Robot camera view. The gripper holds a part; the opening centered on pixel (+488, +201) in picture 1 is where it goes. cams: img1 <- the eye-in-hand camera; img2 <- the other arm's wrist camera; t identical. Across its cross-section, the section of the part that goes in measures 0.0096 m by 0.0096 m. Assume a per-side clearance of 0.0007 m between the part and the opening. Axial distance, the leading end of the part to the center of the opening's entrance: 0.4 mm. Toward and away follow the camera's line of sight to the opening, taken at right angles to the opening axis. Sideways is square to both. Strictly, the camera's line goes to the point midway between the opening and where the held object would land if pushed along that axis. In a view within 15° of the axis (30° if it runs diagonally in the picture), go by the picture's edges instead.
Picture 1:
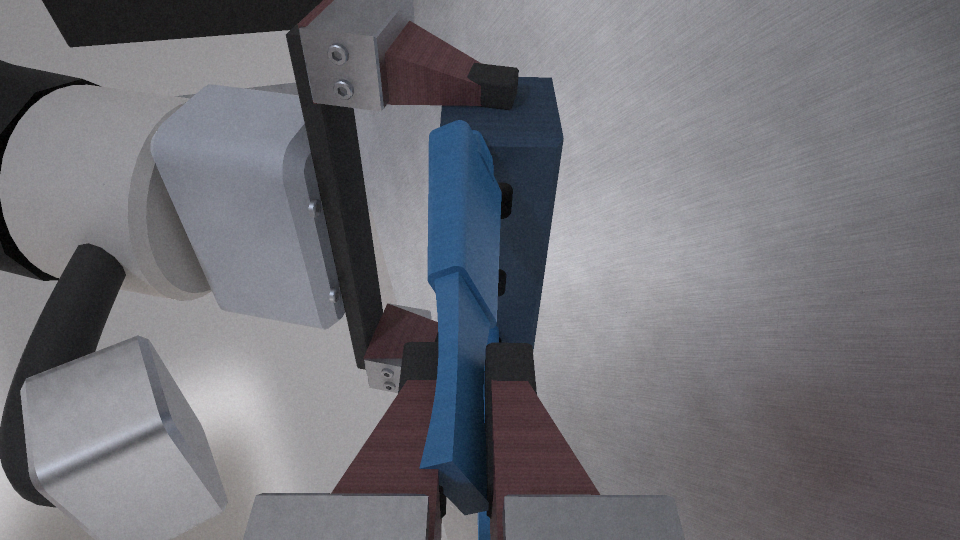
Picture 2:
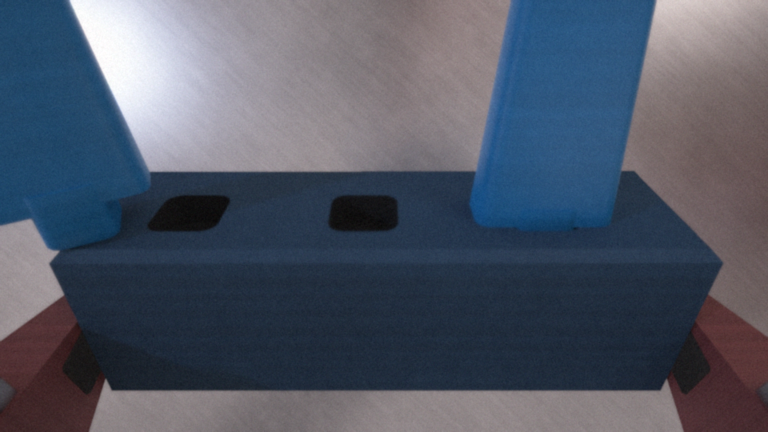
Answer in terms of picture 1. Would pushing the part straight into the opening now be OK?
No. Tilt the part's back end 2.9° away from the viewer, pivoting on its tip. Turn it 24.5° clockwise, as seen from its back end. Shift the part 0.50 cm to the right and 1.36 cm away from the viewer. Then slide it straight in.
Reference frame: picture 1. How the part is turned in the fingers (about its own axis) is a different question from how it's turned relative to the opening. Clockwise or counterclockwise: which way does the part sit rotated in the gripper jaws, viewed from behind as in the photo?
Counterclockwise
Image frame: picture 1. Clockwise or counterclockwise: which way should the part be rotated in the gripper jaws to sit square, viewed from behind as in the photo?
Clockwise
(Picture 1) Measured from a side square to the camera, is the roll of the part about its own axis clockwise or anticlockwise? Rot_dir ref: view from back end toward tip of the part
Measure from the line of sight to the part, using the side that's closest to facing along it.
anticlockwise
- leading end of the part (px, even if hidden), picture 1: [466, 152]
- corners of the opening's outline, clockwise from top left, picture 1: [465, 181], [513, 182], [510, 219], [465, 218]
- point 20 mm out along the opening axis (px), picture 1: [490, 260]
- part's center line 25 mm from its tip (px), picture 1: [465, 222]
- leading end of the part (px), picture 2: [87, 228]
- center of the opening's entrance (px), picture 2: [190, 212]
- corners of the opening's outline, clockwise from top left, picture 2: [169, 195], [233, 195], [214, 231], [141, 231]
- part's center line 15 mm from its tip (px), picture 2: [42, 135]
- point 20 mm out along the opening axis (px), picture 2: [157, 88]
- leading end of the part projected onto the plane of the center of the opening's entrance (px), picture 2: [88, 231]
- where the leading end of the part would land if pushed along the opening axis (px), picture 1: [466, 151]
